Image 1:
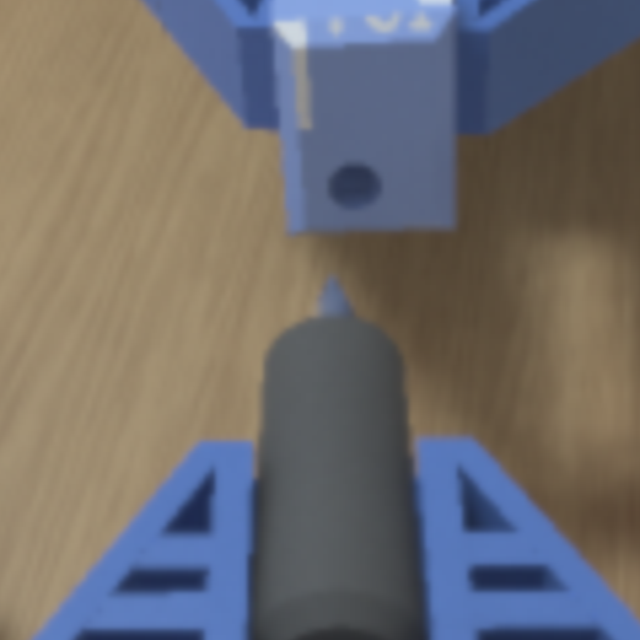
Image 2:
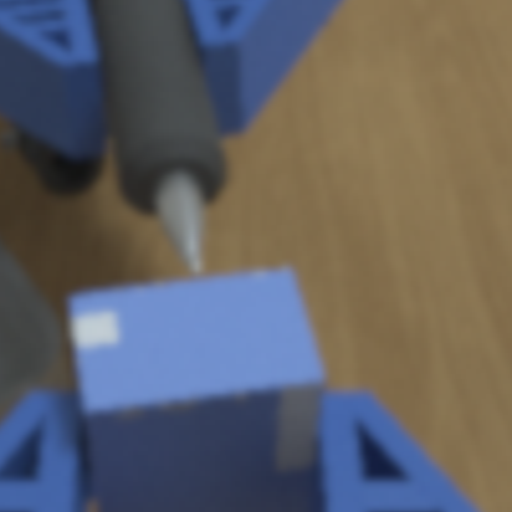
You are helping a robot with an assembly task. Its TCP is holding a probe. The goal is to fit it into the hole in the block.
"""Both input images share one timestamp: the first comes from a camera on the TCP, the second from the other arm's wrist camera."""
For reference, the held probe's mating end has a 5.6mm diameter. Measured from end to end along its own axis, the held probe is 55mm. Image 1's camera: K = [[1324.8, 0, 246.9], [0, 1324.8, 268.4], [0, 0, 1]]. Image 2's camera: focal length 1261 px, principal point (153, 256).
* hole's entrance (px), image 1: (354, 186)
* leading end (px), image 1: (331, 278)
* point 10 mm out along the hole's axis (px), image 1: (356, 230)
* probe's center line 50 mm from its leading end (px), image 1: (338, 626)
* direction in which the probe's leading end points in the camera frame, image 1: [0.04, -0.56, 0.83]
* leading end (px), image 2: (195, 271)
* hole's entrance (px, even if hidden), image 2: (197, 401)
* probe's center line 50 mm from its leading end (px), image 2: (138, 28)
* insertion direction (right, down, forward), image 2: [0.14, 0.71, -0.69]
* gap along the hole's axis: 19.4 mm
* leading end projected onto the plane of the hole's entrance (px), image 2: (224, 399)
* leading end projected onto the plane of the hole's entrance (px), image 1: (330, 190)
